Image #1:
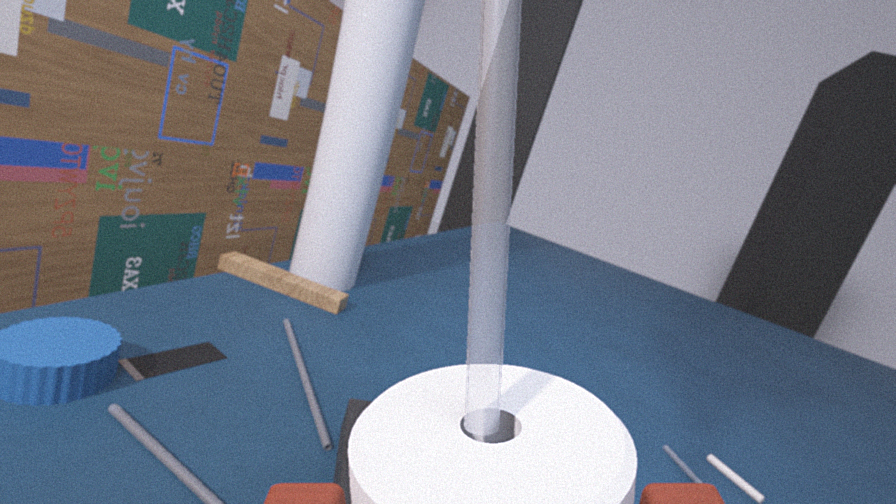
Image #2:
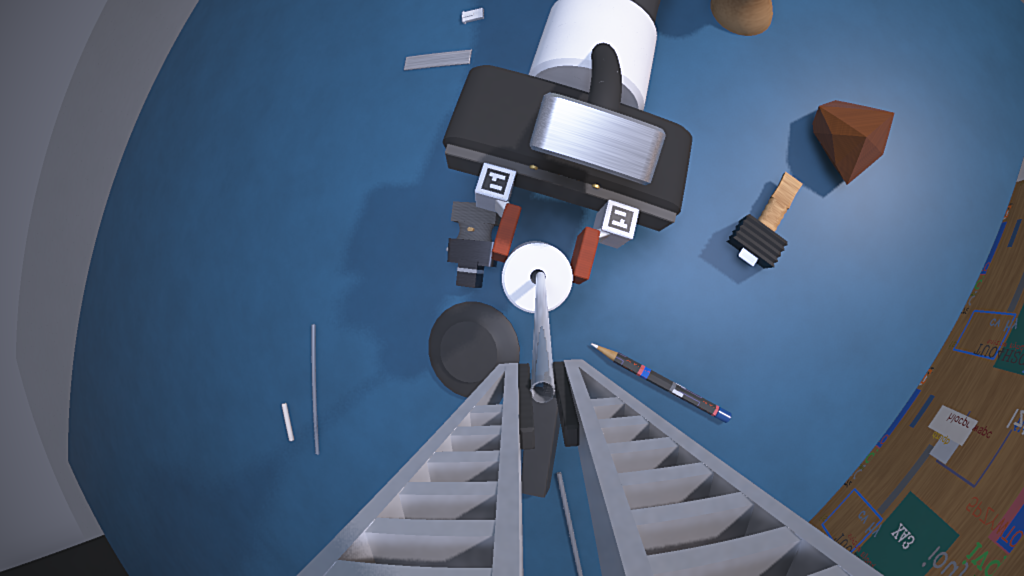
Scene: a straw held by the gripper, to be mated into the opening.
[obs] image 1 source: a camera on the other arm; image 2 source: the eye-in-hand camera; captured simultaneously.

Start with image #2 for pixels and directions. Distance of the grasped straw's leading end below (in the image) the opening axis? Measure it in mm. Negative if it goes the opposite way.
0
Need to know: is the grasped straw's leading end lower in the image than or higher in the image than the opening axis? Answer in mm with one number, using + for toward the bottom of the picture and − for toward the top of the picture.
0
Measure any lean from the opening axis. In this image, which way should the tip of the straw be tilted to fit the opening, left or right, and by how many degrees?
Left, 3 degrees
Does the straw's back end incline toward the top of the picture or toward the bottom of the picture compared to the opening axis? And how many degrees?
Down, 2°
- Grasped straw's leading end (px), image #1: (481, 425)
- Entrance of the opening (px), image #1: (490, 424)
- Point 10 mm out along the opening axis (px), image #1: (491, 349)
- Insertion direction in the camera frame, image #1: [0.00, 0.98, 0.18]
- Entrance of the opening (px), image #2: (537, 276)
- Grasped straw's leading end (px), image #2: (540, 276)
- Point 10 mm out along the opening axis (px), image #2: (538, 279)
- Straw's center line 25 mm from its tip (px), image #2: (540, 284)
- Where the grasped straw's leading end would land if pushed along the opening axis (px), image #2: (540, 276)
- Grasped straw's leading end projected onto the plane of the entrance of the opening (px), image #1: (481, 427)
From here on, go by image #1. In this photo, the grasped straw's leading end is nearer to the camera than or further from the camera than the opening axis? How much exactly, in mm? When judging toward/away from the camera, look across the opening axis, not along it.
Nearer, 1 mm
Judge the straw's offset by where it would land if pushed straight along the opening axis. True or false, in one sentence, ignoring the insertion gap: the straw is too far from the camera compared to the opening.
False, it is not too far from the camera.
